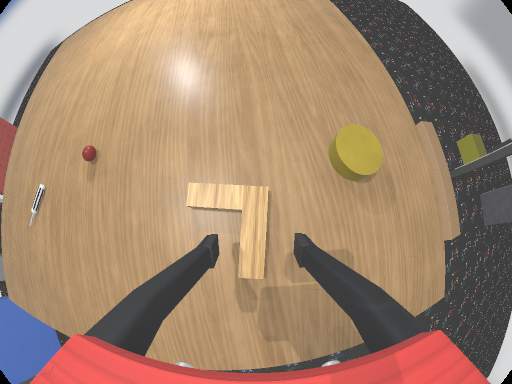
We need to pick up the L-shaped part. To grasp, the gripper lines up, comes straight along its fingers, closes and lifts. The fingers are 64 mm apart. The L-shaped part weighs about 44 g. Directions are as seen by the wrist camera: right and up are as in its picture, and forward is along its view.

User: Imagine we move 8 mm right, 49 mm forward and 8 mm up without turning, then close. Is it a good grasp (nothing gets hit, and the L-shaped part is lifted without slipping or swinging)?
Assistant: Yes.
